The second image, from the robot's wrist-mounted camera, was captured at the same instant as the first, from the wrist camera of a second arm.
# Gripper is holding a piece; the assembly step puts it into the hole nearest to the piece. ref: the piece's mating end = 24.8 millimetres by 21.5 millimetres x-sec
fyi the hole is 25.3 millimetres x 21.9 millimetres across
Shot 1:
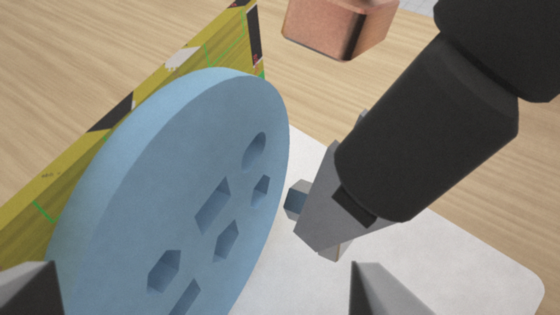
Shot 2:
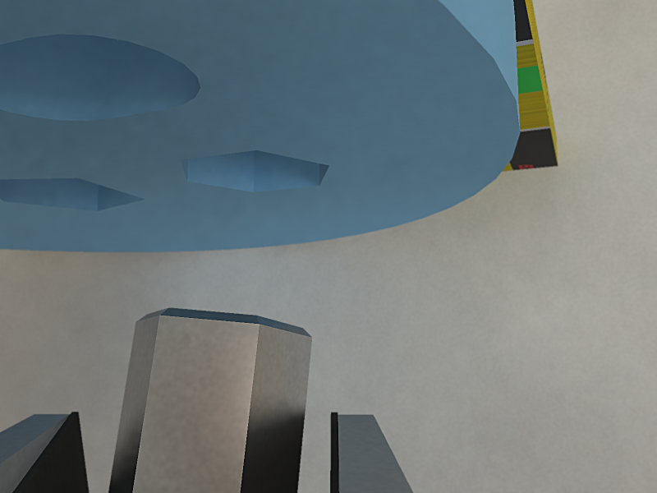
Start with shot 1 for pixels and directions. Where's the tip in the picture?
[292, 198]
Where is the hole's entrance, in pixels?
[260, 191]
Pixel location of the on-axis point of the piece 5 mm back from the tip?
[300, 200]
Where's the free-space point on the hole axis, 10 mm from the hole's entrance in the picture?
[274, 197]
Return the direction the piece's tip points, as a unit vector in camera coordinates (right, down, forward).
[-0.84, -0.28, 0.46]
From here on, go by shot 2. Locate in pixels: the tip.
[224, 321]
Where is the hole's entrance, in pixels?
[255, 173]
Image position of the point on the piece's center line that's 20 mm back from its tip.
[205, 471]
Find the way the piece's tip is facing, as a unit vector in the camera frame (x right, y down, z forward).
[0.09, -0.97, 0.24]
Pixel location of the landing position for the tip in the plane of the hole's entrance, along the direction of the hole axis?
[228, 160]
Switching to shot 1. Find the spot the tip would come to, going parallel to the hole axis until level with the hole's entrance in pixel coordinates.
[259, 184]
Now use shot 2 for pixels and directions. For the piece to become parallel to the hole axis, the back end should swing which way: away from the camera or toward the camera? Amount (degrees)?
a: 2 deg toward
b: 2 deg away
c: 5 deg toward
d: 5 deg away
d
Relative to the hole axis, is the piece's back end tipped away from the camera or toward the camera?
Toward
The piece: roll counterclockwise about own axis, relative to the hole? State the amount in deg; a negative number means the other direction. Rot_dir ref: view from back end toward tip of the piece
-22
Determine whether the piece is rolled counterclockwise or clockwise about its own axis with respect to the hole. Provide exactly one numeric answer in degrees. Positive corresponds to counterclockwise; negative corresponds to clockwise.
-22
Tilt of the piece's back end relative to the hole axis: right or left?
Left
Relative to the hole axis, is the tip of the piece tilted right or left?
Right
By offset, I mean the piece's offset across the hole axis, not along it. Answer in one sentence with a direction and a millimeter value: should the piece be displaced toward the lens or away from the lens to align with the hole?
It should be displaced 7 mm away from the lens.
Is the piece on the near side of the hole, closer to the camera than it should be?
Yes
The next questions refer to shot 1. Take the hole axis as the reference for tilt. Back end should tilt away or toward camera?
away
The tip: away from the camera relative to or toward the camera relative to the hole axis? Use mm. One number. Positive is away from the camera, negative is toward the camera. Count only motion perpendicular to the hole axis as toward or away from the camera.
-7
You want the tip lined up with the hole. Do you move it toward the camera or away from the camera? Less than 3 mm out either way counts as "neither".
Away
